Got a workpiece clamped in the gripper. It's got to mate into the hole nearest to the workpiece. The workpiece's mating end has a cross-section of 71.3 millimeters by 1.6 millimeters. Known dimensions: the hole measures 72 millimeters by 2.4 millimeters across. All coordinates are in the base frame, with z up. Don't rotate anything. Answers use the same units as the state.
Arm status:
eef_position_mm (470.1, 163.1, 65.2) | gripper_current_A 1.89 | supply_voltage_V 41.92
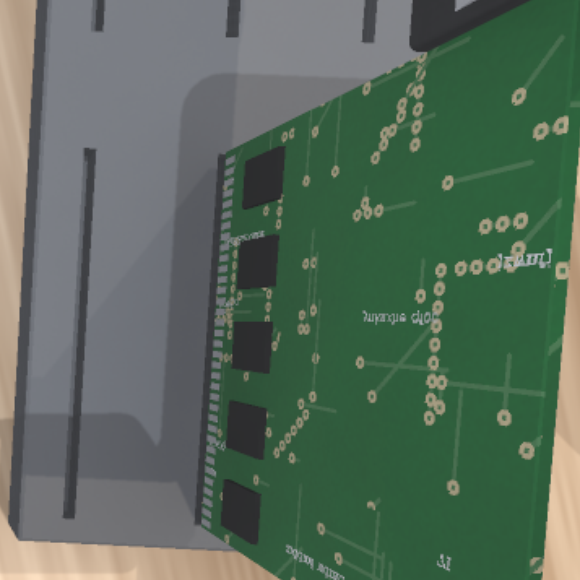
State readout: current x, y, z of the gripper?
(470.1, 163.1, 65.2)
